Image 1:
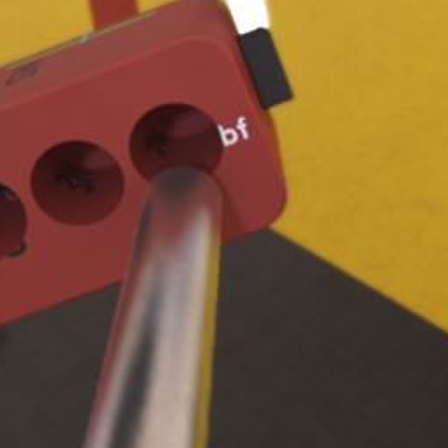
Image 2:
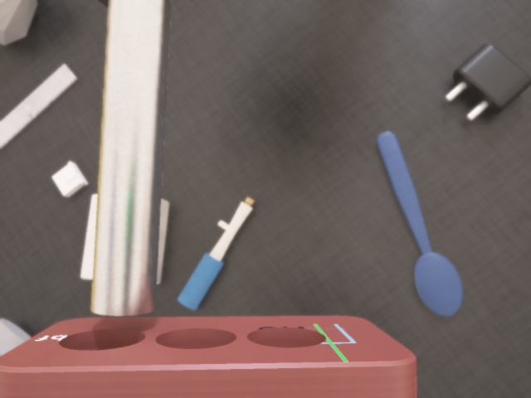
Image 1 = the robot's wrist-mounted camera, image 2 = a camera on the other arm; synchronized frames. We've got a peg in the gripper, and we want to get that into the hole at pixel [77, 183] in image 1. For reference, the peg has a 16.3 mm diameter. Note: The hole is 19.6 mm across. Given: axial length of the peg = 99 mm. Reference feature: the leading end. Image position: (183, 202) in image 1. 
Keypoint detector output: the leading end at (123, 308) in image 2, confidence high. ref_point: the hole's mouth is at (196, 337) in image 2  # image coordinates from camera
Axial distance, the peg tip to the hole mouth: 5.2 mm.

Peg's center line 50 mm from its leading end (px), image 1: (161, 344)
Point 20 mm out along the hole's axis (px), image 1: (63, 228)
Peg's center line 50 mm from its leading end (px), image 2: (134, 120)
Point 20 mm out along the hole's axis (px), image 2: (197, 255)
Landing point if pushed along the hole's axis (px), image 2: (123, 328)
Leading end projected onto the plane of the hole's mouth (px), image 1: (183, 191)
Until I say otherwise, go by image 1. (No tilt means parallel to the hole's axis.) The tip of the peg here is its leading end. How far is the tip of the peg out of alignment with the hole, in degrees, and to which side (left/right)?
2 degrees, right
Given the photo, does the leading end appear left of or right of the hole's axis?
Right
